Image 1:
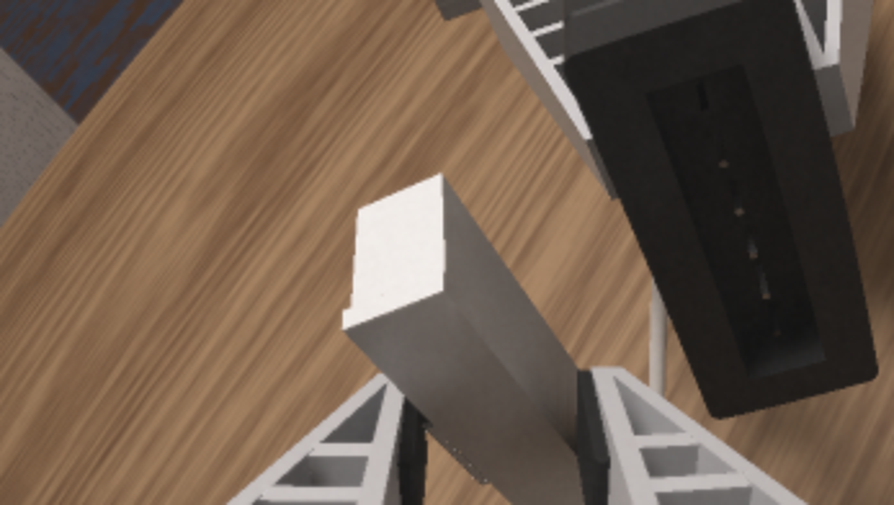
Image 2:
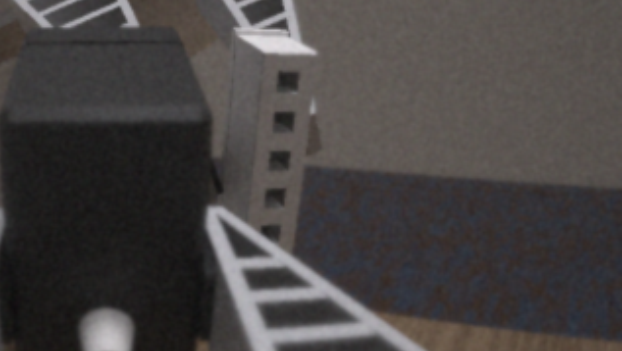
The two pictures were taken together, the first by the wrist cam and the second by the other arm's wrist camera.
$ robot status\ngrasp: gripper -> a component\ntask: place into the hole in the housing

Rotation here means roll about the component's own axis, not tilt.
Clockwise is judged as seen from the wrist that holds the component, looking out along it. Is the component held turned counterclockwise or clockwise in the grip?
counterclockwise
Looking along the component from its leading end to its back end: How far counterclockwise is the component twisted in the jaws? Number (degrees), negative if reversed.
-25
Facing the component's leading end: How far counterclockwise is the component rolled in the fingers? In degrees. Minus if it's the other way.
-25
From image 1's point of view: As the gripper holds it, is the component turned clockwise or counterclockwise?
counterclockwise
